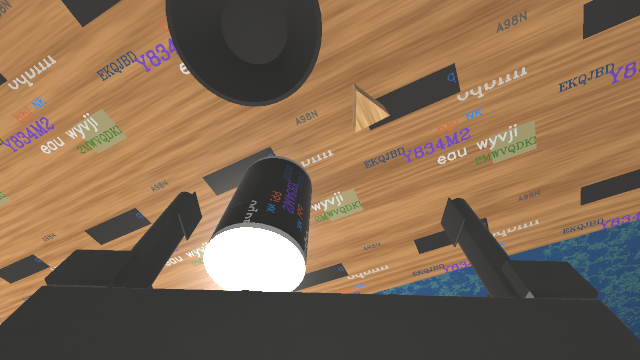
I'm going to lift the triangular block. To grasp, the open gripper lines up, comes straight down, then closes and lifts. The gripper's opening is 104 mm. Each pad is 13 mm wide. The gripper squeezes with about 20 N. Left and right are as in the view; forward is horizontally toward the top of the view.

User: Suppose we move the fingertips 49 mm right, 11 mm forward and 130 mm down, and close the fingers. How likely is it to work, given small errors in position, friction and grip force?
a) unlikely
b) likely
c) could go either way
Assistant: c

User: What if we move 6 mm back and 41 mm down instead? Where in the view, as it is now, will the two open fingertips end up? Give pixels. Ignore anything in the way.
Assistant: [230, 171] and [414, 175]

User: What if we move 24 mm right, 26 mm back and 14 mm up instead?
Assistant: [256, 273] and [498, 279]
